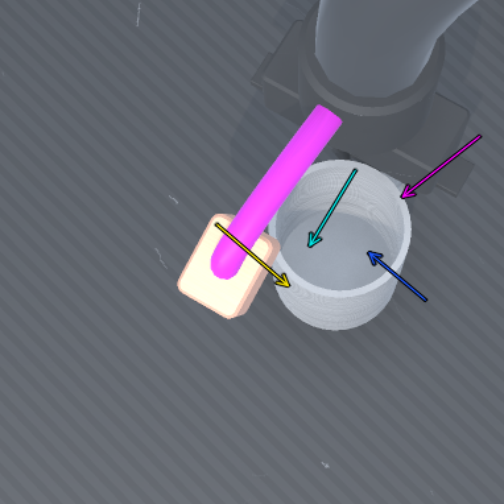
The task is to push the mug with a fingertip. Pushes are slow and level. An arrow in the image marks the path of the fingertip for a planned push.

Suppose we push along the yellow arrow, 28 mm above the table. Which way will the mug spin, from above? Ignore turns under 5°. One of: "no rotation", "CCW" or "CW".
CCW
